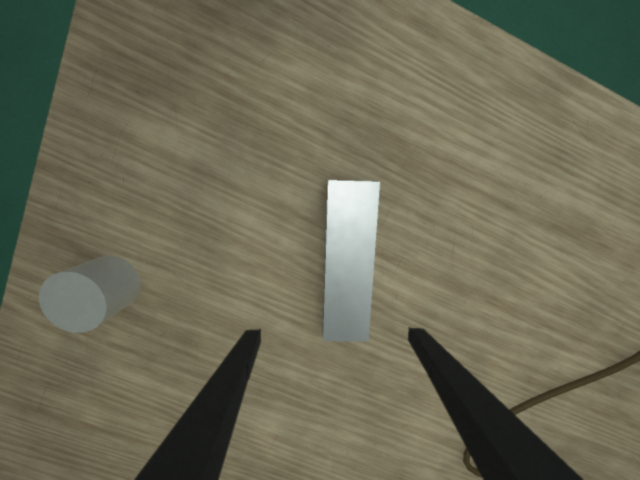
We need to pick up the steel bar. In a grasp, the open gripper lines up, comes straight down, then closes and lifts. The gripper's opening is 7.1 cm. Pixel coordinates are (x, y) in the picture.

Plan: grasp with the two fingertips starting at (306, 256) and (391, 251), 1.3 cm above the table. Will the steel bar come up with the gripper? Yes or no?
Yes
